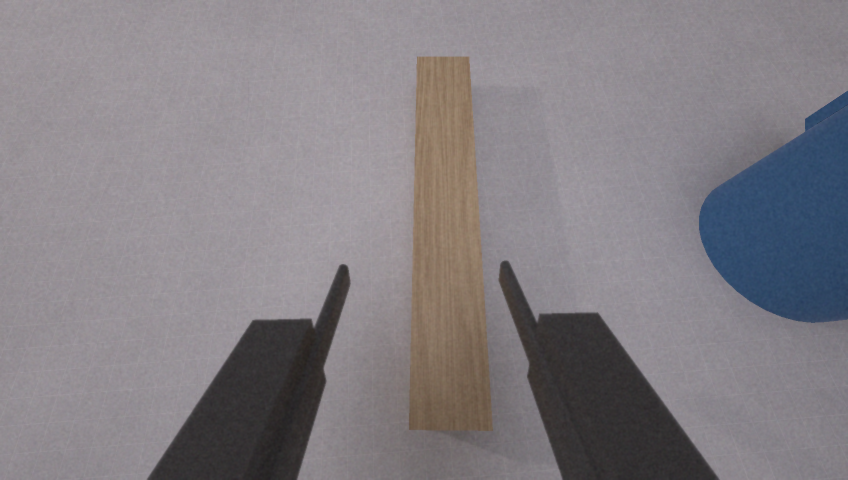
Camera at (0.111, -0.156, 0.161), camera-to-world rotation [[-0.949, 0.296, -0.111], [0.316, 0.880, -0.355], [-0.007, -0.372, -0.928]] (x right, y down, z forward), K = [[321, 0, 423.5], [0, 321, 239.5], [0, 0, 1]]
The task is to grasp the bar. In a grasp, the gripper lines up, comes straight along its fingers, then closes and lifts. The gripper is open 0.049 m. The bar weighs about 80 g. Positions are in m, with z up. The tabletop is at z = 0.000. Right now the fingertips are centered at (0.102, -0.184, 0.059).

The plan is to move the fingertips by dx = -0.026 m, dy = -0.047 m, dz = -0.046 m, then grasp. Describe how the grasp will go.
It's held firmly, and lifts cleanly.

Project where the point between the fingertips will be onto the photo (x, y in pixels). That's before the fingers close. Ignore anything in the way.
(443, 200)

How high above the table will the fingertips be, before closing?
0.013 m

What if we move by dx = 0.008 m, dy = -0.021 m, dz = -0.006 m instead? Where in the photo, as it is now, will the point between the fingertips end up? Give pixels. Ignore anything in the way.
(385, 230)

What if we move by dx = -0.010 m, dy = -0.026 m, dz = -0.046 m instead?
(426, 243)
